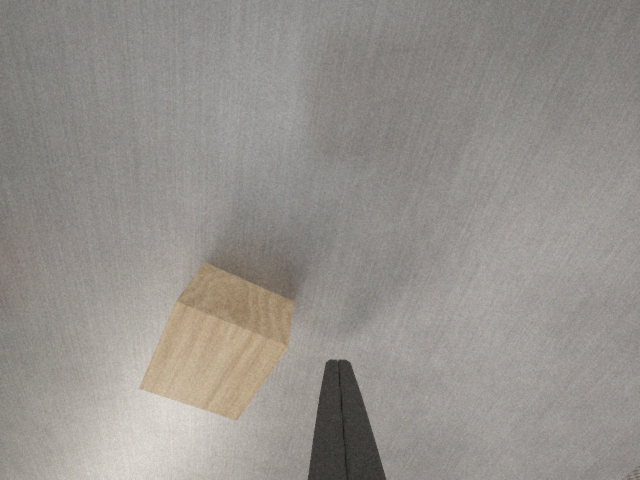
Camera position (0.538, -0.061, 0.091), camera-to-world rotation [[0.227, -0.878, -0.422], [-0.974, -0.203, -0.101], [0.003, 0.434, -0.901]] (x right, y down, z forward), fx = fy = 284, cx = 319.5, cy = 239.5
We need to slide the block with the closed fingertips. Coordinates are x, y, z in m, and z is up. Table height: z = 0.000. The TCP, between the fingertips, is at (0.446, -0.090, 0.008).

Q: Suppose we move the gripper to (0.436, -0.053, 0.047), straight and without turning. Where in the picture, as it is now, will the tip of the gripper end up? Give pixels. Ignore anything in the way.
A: (212, 478)

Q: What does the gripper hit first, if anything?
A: Nothing

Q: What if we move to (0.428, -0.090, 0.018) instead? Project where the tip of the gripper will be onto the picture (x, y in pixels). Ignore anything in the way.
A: (327, 414)

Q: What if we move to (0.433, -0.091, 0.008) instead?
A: (331, 385)
